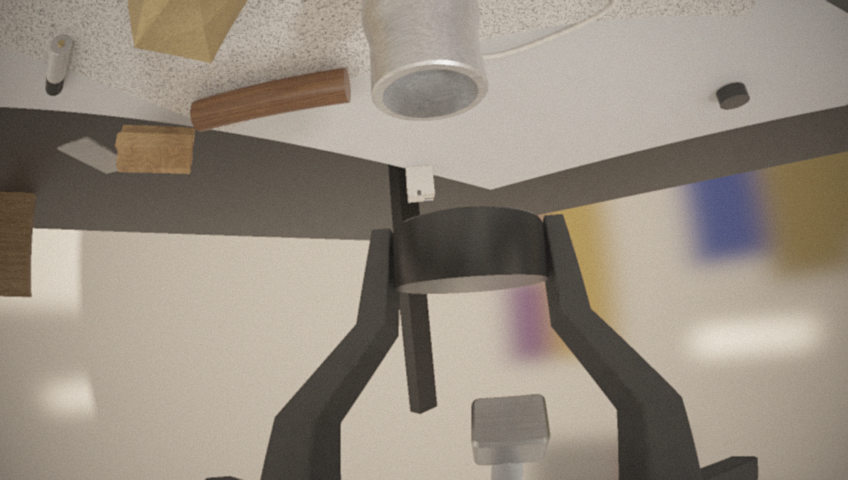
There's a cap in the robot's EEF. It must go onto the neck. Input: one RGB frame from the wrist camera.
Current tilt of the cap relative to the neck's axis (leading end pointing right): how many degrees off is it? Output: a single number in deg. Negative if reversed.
+2
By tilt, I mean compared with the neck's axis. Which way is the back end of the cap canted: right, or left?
It's canted left.
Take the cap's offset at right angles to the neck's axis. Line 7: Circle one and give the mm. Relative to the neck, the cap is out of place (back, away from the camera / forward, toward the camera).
Back, away from the camera, 0.9 mm
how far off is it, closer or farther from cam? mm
farther, 0.9 mm
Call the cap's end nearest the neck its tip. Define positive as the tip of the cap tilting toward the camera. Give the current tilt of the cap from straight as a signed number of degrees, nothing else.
-7
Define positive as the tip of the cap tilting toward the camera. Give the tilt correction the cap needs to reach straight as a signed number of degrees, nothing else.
7
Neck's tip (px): (430, 96)
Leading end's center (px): (467, 230)
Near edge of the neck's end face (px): (424, 64)
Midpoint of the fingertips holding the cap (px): (468, 234)
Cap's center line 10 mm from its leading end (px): (470, 272)
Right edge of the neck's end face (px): (486, 90)
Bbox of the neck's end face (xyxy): [374, 64, 486, 121]
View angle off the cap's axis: 75°
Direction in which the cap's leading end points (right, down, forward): [-0.04, -0.97, 0.24]
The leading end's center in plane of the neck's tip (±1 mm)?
No
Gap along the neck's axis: 35.7 mm
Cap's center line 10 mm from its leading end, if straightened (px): (472, 272)
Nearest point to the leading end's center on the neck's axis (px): (445, 232)
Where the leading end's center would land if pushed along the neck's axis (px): (450, 95)
